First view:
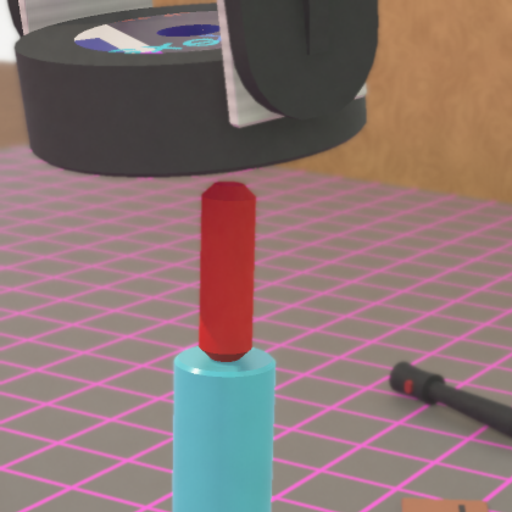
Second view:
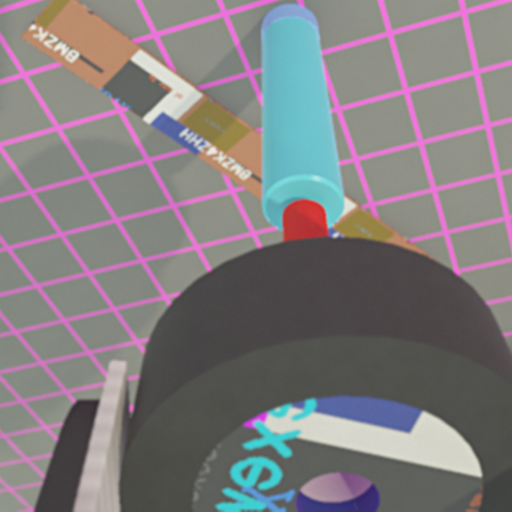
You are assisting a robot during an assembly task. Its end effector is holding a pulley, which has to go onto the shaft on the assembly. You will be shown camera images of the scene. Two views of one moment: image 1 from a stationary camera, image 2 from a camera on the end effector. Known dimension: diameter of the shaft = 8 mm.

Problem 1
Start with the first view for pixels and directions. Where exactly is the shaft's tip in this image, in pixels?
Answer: [229, 183]
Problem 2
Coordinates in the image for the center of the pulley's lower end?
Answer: [202, 133]
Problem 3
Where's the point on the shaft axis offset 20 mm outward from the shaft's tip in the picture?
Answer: [232, 44]
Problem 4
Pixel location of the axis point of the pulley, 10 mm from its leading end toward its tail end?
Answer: [193, 63]
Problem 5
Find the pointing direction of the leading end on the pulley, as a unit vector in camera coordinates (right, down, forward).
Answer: [0.04, 0.92, 0.39]
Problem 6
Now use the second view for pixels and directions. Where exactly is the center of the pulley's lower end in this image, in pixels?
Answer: [323, 379]
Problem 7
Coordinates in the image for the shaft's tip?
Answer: [314, 347]
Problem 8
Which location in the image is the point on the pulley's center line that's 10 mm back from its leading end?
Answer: [332, 457]
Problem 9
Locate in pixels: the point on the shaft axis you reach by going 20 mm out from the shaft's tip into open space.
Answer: [327, 510]
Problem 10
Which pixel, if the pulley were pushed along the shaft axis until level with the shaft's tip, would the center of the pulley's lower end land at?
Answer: [318, 326]
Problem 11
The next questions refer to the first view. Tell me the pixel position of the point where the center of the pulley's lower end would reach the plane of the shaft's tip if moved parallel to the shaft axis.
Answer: [201, 185]
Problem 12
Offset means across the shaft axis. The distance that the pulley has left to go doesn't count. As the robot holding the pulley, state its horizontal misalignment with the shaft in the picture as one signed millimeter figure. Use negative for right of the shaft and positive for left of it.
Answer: +4.0 mm
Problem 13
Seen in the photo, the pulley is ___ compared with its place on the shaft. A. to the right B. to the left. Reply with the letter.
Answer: B
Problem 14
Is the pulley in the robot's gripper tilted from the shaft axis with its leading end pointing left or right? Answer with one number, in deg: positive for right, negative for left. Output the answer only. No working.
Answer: +7
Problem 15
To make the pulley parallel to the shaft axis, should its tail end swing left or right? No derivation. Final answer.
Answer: Right
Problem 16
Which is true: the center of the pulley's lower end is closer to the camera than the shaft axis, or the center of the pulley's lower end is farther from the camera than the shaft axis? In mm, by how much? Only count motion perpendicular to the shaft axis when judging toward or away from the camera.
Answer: Closer, 2.6 mm
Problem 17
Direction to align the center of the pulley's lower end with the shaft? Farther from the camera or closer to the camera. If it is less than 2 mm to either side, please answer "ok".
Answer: Farther
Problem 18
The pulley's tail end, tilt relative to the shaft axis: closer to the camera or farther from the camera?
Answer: Closer
